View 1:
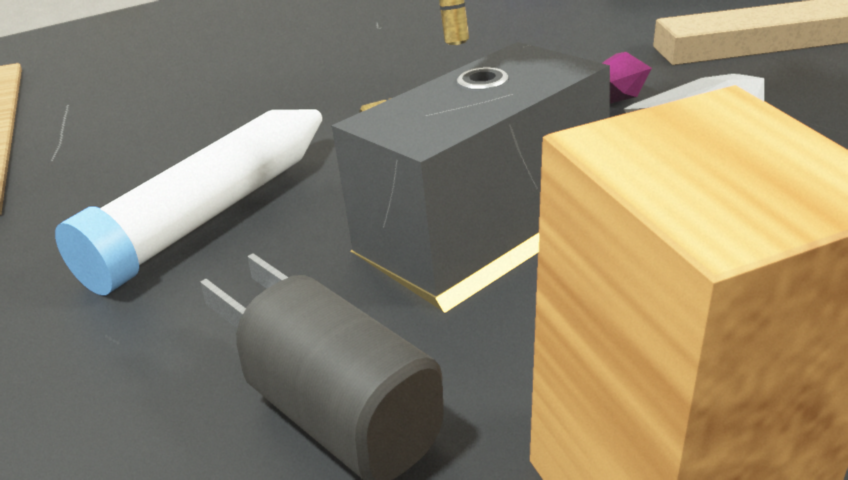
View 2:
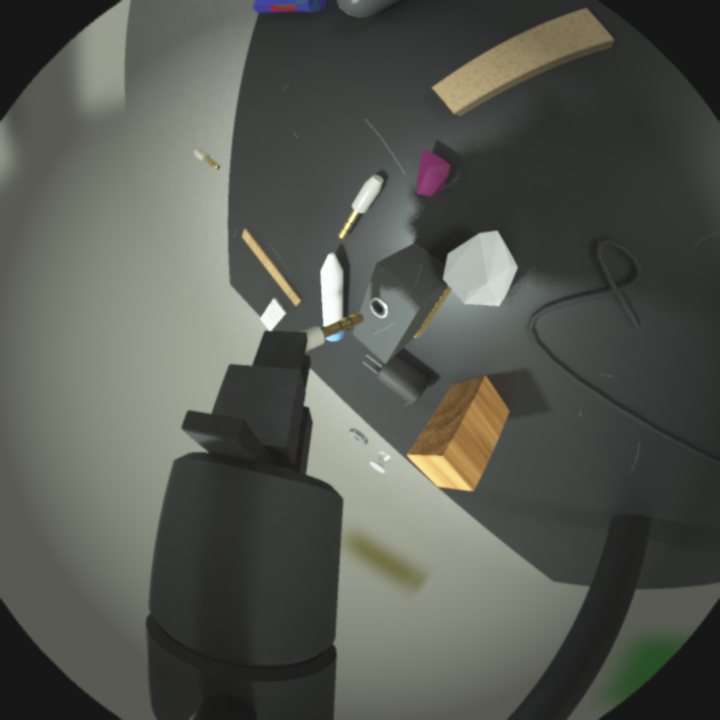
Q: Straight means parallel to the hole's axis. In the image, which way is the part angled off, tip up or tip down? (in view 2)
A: Tip down
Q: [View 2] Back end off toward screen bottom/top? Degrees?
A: Toward screen top, 11°
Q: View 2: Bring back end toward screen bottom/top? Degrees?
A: Toward screen bottom, 11°
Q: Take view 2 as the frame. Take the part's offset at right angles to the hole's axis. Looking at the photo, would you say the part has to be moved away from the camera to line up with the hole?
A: No
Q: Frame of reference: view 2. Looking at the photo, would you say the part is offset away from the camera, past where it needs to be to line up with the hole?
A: Yes
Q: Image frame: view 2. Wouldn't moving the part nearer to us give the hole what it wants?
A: Yes
